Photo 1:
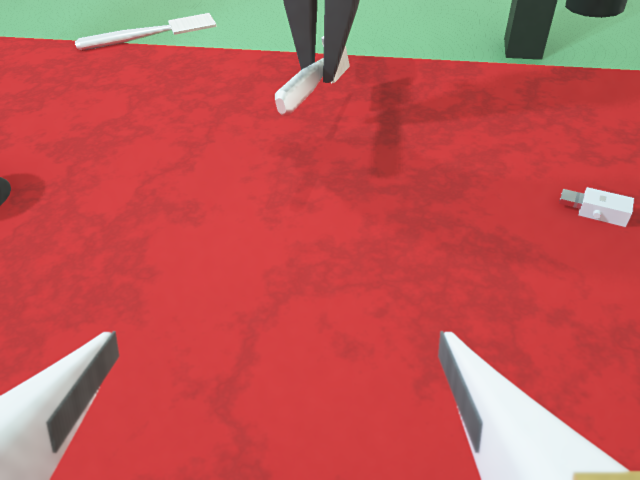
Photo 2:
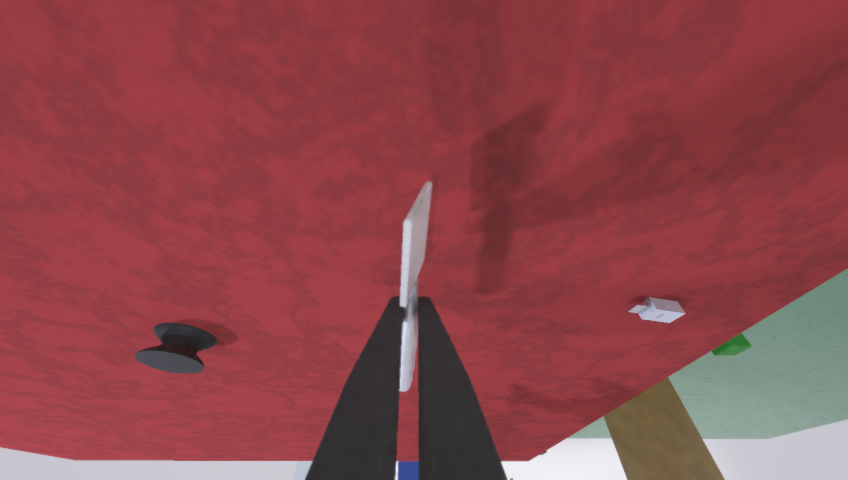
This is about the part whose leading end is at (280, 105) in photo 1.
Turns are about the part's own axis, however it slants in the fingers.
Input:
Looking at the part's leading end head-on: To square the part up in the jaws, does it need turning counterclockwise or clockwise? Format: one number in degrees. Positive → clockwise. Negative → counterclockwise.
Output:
+15
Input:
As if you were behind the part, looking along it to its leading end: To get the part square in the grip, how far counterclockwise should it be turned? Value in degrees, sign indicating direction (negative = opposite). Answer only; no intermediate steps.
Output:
+15
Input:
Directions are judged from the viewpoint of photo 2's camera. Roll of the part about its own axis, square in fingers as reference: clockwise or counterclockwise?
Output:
clockwise
